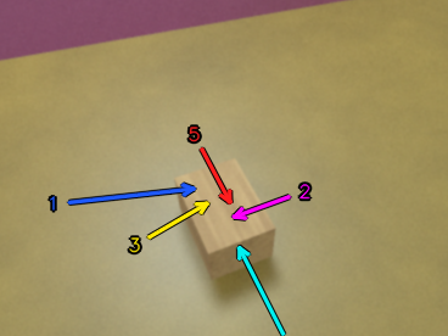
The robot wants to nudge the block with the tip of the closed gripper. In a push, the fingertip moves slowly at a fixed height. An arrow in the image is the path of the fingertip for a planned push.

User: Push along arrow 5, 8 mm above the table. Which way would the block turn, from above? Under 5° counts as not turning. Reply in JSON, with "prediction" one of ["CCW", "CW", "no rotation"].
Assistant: {"prediction": "CW"}
